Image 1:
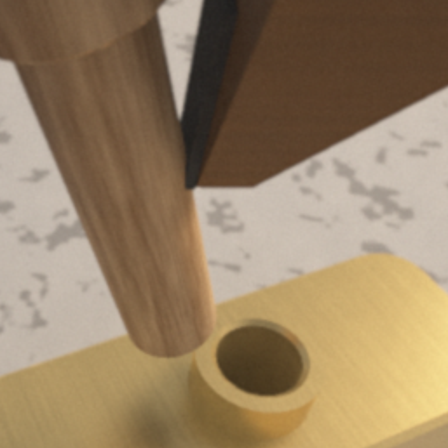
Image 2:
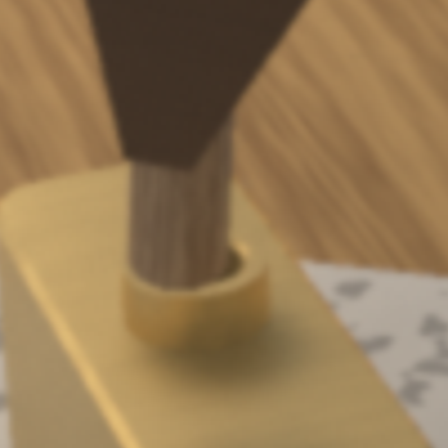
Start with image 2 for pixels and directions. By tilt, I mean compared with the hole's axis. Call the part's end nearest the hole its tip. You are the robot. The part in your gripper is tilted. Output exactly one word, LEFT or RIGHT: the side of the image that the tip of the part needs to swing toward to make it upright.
RIGHT

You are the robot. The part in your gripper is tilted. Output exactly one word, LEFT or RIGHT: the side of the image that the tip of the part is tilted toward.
LEFT

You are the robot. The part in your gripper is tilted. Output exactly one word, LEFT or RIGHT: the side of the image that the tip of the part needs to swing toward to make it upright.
RIGHT

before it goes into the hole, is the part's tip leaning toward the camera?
no

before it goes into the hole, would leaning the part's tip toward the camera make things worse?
no

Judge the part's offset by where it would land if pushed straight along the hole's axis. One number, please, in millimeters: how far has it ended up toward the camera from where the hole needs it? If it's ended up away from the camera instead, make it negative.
+15 mm

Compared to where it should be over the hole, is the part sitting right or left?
left
